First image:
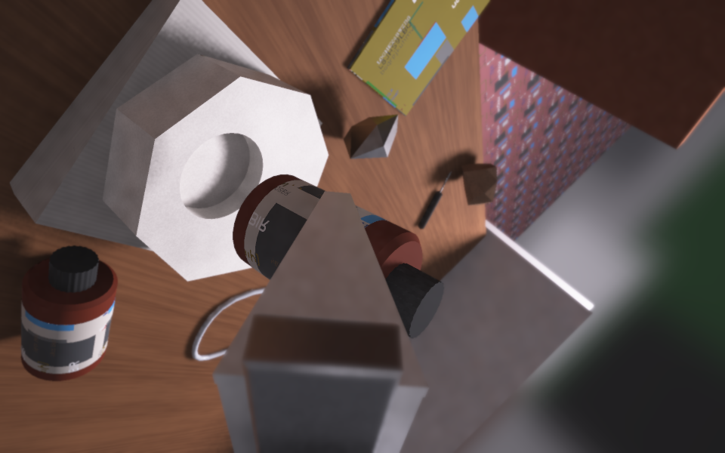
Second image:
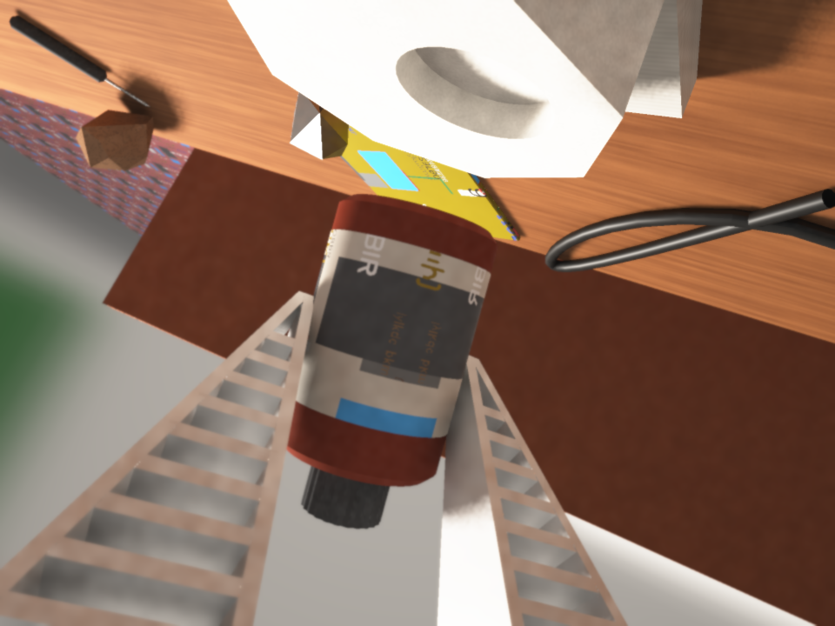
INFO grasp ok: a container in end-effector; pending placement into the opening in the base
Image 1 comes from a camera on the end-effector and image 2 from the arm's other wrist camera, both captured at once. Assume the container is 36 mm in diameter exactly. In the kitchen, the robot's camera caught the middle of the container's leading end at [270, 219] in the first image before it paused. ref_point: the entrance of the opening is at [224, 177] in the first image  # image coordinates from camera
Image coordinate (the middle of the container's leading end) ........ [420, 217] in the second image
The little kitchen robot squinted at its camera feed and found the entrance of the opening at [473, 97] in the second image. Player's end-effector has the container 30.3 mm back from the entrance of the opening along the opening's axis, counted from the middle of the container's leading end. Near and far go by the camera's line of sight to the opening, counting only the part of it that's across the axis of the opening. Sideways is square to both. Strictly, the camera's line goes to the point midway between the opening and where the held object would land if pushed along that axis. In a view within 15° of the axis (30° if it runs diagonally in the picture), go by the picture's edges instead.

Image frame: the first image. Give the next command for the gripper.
Swing the container's rear end 6° down in the image and 3° away from the camera, pivoting on its leading end. Shift the container 1.9 mm up in the image and 1.1 mm towards the camera. Then slide it straight in.
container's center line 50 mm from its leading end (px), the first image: [379, 282]
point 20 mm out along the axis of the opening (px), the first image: [255, 201]
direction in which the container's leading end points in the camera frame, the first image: [-0.76, -0.40, 0.51]
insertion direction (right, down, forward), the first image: [-0.73, -0.50, 0.47]
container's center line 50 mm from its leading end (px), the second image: [361, 436]
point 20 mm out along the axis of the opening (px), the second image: [443, 179]
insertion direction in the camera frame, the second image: [0.34, -0.94, 0.07]
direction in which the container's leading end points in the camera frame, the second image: [0.26, -0.96, 0.00]
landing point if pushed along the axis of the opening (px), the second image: [467, 92]
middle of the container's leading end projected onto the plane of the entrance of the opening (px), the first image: [223, 182]

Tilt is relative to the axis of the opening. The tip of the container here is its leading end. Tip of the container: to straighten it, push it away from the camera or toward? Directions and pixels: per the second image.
Away

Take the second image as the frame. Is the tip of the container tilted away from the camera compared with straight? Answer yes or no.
no
